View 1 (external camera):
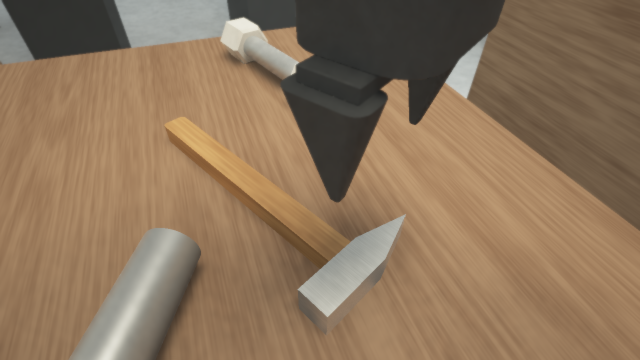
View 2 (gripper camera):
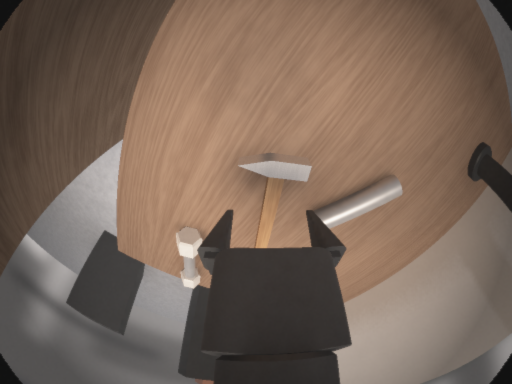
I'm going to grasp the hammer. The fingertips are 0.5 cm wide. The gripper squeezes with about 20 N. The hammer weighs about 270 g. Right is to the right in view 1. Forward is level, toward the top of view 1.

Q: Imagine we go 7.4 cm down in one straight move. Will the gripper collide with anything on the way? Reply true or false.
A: true
